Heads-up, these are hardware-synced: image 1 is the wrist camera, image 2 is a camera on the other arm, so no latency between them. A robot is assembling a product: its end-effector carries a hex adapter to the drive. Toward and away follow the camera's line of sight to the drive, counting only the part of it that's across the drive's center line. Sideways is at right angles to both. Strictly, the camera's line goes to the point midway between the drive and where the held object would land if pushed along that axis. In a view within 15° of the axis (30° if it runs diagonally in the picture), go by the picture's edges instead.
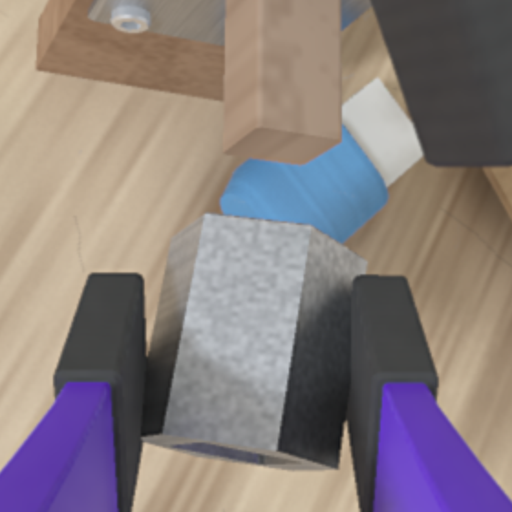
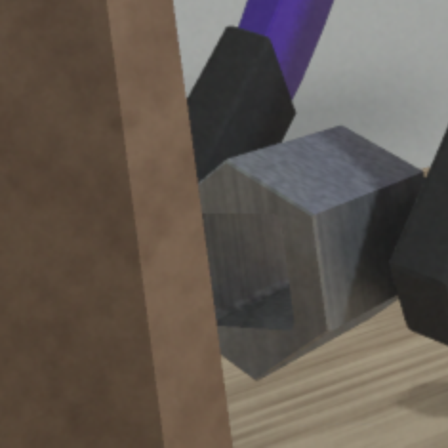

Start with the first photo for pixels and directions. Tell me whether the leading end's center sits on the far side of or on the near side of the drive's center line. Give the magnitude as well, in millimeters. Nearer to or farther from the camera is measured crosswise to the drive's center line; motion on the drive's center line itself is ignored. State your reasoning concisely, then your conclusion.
The first photo: leading end at (268, 247), drive at (281, 147)
The second photo: leading end at (240, 270), drive at (152, 344)
Let g be the gap along the axis, d the offset away from the first photo's camera, and s the offset to the right in the first photo
s ≈ -1.7 mm
In the first photo it looks 12.7 mm out along the axis: 0.95 g + 0.31 d = 12.7
In the second photo it looks 12.7 mm out along the axis: 0.55 g - 0.63 d - 0.55 s = 12.7
Solving: g = 15.1 mm, d = -5.5 mm
Answer: 5.5 mm to the near side
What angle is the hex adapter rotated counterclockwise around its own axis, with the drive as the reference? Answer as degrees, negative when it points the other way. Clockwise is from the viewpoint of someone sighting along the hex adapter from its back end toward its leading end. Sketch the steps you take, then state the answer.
Across its leading end, its midline runs from (187, 224) to (344, 269)
Matched to the drive, that would run from (188, 223) to (343, 269)
So it's rolled about 1° counterclockwise
Answer: 1
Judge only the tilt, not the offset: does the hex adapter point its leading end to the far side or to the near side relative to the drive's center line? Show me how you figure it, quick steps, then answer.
If it were straight, the hex adapter would be seen about 78° from end-on
It's seen about 73° from end-on
Its back end leans 78 - 73 = 5° to the near side, so its leading end points to the far side
Answer: Far side
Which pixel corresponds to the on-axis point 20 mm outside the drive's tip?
(281, 292)
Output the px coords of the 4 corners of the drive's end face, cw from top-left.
(221, 154), (257, 126), (344, 140), (303, 165)
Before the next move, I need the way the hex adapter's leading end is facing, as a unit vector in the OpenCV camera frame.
[0.15, -0.94, 0.29]
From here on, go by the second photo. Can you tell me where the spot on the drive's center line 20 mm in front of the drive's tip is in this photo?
(233, 298)
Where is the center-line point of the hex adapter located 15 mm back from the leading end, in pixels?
(309, 241)
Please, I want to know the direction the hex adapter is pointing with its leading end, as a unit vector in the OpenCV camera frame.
[-0.62, 0.04, -0.78]
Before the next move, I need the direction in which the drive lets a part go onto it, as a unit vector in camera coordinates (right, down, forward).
[-0.48, -0.01, -0.88]
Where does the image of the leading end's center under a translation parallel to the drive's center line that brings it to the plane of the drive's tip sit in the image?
(178, 302)
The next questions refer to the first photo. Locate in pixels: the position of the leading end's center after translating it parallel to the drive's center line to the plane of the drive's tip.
(269, 134)
